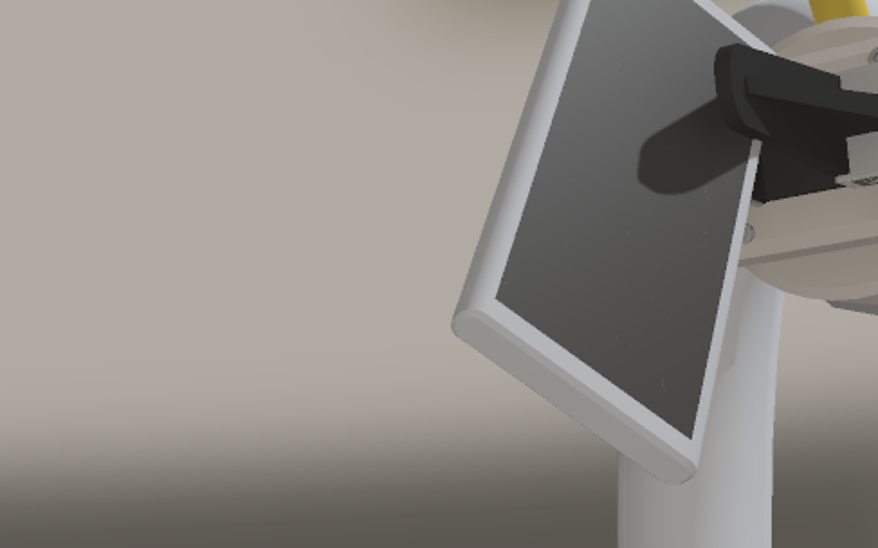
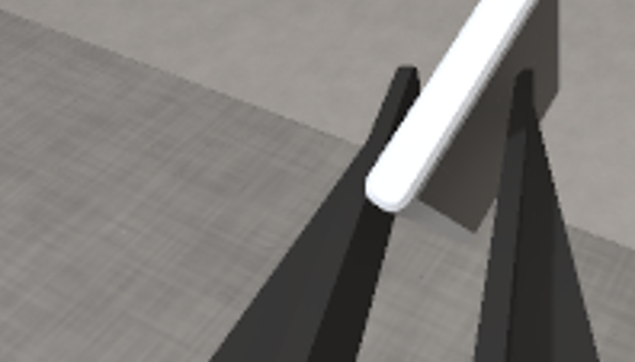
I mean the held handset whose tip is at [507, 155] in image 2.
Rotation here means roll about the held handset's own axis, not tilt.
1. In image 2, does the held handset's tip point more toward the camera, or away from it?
away
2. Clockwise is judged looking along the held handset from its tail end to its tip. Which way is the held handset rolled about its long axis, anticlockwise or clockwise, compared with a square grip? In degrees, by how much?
clockwise, 29°
